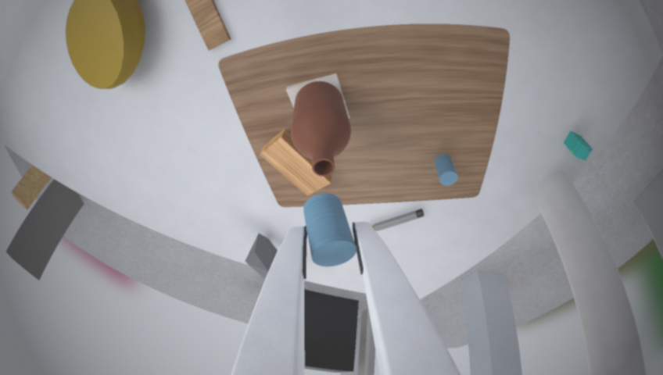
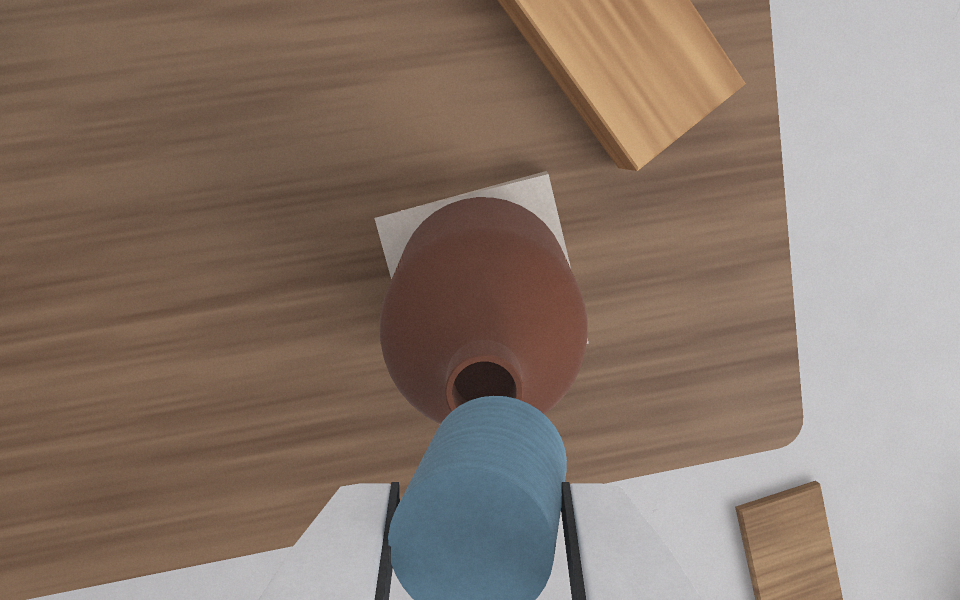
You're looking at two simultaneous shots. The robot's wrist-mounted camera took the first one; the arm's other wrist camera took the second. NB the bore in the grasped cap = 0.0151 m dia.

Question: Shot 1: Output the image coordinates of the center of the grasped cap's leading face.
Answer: (322, 207)

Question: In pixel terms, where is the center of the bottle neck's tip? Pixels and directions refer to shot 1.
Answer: (323, 167)

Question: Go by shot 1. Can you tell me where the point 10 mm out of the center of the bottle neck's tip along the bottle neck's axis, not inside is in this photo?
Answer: (324, 178)

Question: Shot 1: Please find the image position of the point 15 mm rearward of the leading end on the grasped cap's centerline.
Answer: (328, 231)

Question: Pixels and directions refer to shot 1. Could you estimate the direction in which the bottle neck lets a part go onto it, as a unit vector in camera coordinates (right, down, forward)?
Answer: [-0.07, -0.67, 0.74]

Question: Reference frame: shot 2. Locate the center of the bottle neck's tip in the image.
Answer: (484, 392)

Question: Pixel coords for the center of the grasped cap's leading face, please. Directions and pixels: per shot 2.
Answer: (498, 460)

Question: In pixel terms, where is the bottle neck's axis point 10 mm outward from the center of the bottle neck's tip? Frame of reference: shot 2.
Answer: (484, 411)

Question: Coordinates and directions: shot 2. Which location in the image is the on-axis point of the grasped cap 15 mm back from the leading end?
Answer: (484, 503)

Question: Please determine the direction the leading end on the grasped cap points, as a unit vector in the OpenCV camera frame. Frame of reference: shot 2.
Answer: [0.13, -0.21, 0.97]

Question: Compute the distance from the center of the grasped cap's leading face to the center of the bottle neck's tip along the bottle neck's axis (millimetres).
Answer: 31.2

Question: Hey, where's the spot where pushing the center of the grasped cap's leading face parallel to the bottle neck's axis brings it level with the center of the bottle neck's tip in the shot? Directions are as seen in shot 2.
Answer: (495, 392)

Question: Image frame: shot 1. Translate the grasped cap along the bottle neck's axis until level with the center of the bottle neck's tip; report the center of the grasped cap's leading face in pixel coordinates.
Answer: (320, 168)

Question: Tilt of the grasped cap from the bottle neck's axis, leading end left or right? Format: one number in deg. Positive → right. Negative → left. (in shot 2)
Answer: 8

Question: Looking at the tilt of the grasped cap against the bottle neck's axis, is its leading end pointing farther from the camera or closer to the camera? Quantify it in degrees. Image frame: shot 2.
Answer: 0 deg
